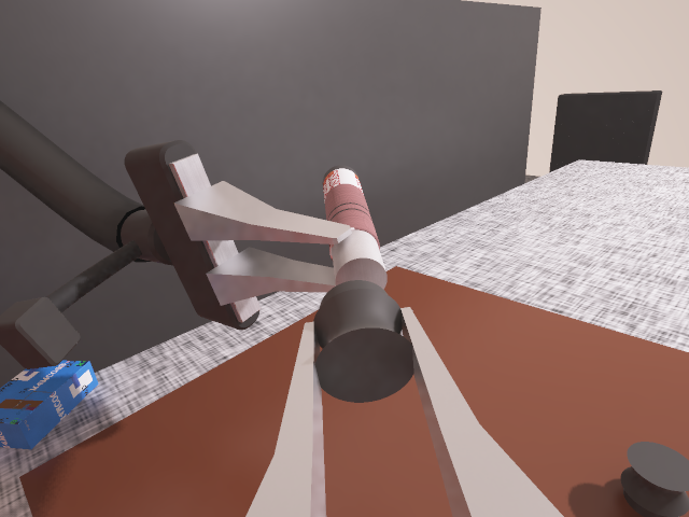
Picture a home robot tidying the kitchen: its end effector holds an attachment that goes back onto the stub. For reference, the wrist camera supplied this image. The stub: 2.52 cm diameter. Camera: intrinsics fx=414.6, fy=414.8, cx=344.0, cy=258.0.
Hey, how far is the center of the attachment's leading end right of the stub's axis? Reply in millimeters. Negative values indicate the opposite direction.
-5.2
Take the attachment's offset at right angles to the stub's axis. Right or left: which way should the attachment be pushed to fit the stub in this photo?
It should be pushed to the right.
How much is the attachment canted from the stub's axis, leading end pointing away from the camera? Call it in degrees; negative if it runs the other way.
-1
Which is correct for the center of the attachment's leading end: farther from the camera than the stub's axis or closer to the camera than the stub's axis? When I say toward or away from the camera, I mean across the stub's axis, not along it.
closer
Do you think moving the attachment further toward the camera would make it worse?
Yes
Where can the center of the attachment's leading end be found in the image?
(355, 309)
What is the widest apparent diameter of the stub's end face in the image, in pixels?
52 px
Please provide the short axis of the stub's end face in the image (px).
43 px
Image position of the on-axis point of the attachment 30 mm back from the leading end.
(364, 360)
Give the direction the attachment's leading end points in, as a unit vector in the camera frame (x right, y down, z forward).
[-0.10, -0.52, 0.85]
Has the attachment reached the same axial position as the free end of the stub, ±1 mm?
no
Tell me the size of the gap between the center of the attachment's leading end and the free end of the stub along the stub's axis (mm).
24.3 mm
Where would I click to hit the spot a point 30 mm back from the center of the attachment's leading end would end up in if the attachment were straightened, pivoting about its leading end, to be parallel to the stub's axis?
(363, 359)
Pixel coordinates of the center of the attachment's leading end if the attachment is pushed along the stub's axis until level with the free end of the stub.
(349, 278)
